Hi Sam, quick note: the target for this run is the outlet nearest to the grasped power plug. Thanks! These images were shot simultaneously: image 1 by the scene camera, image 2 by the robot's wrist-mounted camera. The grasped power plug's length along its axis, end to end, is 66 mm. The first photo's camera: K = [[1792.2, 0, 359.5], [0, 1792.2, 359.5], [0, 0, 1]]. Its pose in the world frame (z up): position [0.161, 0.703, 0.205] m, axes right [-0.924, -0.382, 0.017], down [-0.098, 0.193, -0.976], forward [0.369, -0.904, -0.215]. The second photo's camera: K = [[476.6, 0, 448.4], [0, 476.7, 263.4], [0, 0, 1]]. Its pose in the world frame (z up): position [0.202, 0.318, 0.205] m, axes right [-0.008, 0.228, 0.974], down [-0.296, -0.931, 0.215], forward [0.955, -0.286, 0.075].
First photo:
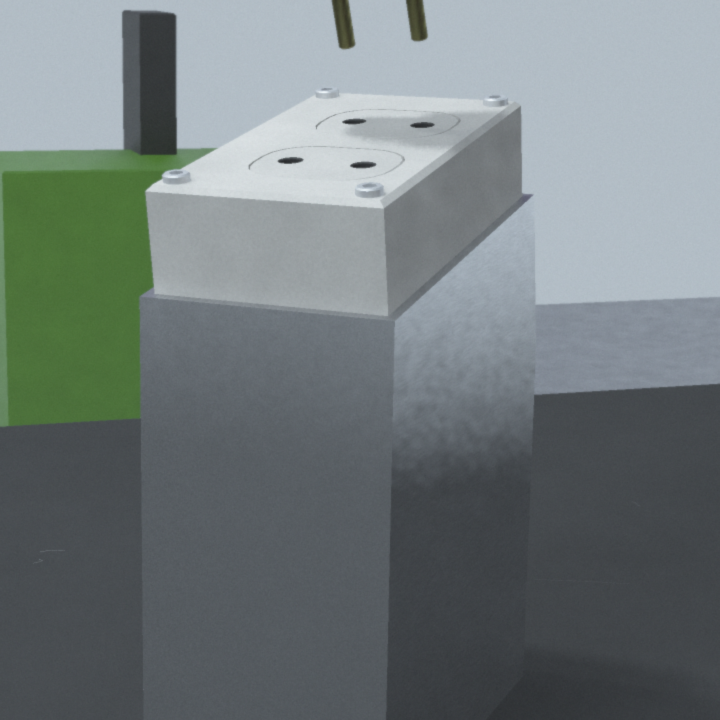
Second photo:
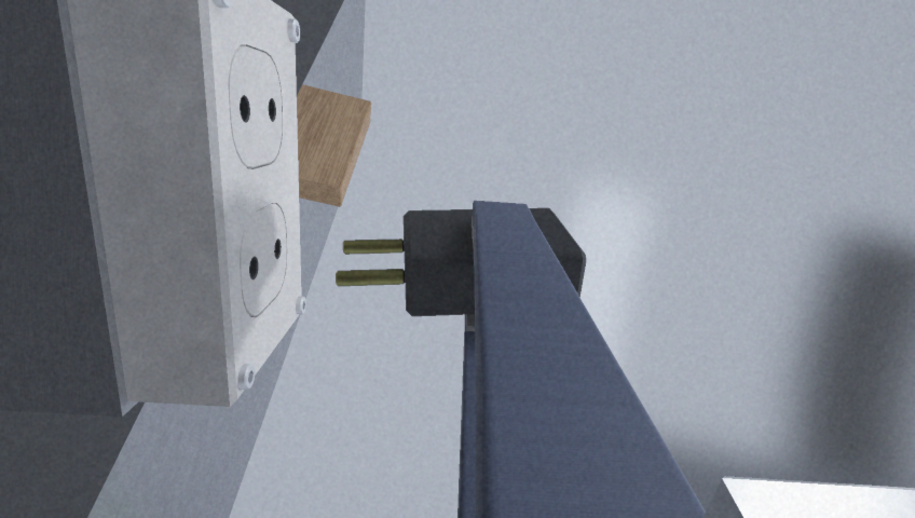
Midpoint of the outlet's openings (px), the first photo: [388, 123]
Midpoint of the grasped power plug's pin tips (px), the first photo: [383, 43]
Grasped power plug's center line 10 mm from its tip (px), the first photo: [377, 5]
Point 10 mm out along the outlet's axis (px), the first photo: [386, 85]
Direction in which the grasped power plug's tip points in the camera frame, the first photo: [0.15, 0.91, 0.38]
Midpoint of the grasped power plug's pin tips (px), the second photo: [340, 262]
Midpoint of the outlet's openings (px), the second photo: [266, 257]
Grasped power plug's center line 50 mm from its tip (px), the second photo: [511, 257]
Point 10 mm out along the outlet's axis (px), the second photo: [302, 260]
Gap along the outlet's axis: 2.07 cm
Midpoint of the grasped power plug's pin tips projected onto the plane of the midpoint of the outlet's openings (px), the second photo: [267, 257]
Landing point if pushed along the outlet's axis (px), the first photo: [386, 123]
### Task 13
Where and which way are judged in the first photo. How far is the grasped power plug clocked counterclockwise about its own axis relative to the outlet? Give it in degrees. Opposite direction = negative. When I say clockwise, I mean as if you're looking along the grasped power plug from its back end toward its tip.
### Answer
11
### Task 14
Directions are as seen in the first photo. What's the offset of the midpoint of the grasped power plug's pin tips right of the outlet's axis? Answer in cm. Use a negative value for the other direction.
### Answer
-0.03
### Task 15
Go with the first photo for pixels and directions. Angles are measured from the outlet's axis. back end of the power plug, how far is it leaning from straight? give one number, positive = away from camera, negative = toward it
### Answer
-2°
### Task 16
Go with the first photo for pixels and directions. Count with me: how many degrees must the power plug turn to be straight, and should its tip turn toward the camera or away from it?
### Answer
2 degrees, toward the camera.
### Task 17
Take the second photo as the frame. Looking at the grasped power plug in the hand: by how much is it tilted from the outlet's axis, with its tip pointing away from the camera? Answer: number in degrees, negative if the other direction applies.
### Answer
-4
